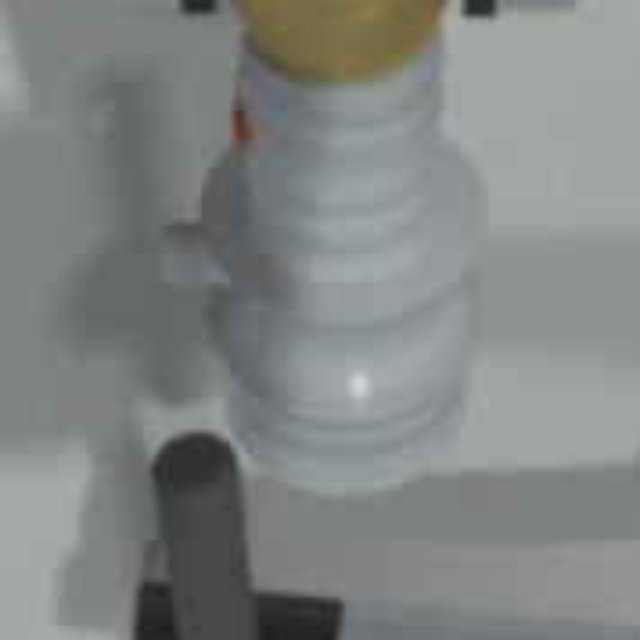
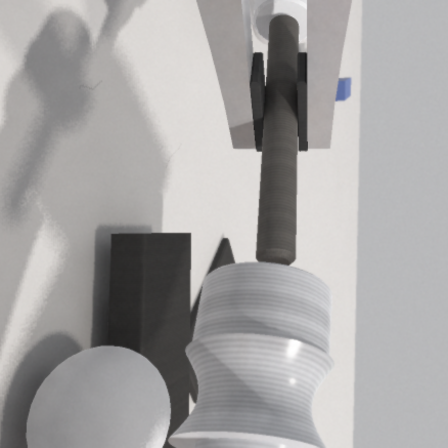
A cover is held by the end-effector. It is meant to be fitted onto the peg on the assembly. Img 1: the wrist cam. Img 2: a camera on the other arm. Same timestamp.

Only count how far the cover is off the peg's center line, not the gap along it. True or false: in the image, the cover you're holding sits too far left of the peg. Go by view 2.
True

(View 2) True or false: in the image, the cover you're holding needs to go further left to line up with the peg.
False

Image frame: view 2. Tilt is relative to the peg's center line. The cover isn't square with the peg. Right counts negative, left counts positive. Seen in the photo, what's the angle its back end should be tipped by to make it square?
-4°

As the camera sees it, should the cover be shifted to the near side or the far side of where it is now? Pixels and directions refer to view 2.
the far side

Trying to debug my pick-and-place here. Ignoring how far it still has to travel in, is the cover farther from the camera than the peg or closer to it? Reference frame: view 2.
Closer
